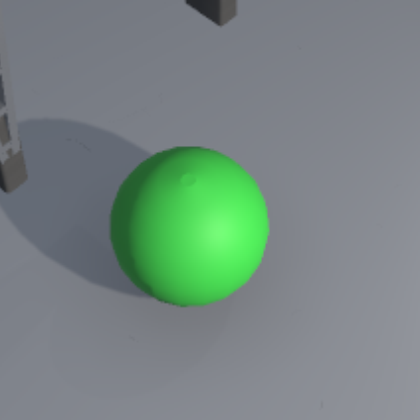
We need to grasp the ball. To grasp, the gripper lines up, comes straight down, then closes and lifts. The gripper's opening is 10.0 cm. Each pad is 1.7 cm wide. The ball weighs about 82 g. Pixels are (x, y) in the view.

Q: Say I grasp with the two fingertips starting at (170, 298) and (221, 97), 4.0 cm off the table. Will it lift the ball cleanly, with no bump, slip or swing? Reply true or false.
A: true
